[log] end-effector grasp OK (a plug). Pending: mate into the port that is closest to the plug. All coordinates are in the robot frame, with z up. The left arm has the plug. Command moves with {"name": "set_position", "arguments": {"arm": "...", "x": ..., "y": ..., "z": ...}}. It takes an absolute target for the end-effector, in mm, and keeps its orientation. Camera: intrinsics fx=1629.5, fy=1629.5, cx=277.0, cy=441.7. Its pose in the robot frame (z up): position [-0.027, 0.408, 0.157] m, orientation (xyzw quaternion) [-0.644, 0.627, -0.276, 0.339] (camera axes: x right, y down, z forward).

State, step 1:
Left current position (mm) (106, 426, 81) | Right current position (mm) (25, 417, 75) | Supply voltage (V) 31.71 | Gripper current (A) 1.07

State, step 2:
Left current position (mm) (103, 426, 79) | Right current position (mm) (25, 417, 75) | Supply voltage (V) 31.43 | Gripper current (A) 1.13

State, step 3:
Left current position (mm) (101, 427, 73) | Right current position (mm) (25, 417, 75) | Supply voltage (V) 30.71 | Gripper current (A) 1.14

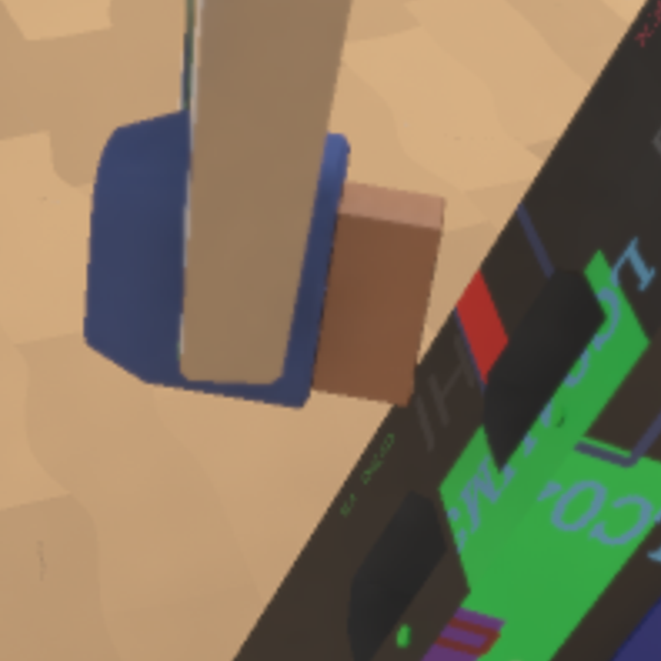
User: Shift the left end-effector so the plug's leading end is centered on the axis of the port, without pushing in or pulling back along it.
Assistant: {"name": "set_position", "arguments": {"arm": "left", "x": 97, "y": 427, "z": 72}}

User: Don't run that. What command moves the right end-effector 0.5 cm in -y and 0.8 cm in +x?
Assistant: {"name": "set_position", "arguments": {"arm": "right", "x": 33, "y": 412, "z": 75}}
